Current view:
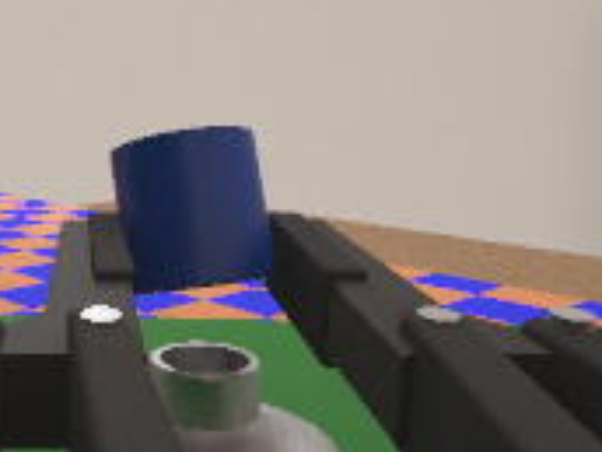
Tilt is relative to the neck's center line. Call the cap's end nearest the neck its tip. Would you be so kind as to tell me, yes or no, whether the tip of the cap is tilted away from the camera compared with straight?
No
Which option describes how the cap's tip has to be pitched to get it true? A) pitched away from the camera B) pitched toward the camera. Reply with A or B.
A
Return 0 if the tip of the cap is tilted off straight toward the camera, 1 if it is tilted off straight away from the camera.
0
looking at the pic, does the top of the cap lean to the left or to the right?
left
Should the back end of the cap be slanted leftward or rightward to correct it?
It should be slanted rightward.
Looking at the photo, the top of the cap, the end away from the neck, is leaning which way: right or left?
left
